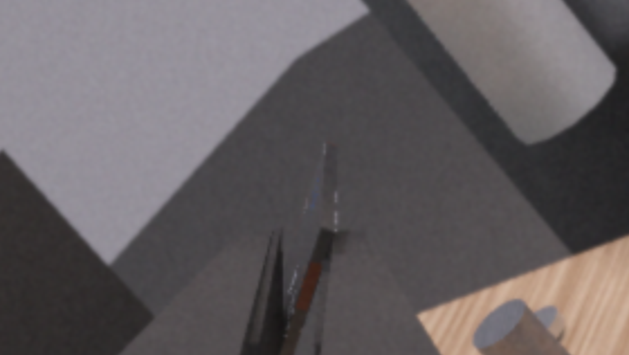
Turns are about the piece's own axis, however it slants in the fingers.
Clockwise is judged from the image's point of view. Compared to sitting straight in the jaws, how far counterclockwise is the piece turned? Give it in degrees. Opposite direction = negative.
-18
